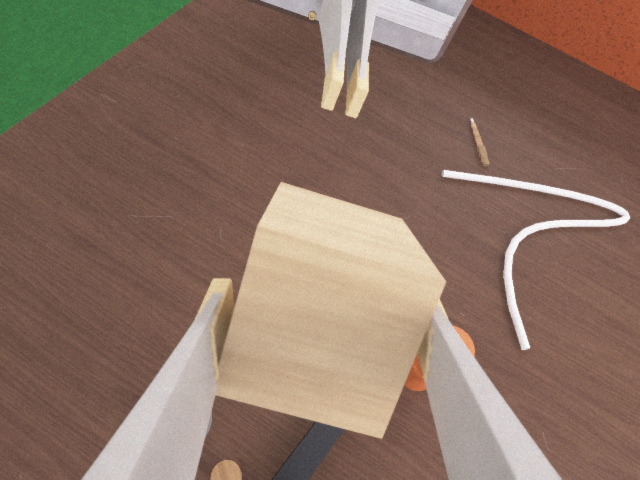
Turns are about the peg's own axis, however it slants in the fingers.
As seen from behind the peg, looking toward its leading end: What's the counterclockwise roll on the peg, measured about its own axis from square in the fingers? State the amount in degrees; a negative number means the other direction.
-17.1
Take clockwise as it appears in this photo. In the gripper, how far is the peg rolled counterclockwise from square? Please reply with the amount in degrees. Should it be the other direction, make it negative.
-17.1
